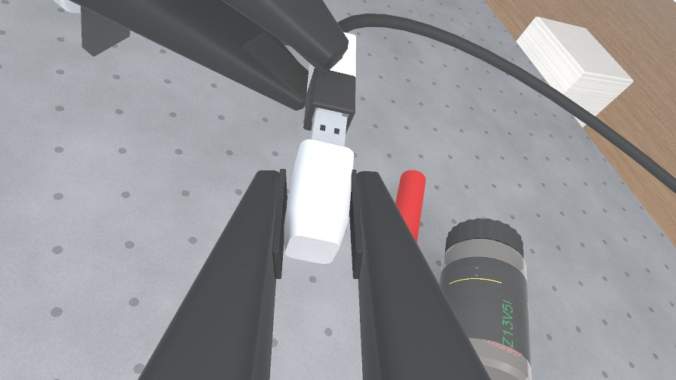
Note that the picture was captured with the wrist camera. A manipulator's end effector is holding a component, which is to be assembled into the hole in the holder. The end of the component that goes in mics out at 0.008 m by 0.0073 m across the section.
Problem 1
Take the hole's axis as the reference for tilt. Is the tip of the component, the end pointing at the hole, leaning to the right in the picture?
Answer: Yes

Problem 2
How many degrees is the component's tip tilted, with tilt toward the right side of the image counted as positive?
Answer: 3°

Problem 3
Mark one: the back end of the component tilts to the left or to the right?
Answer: left
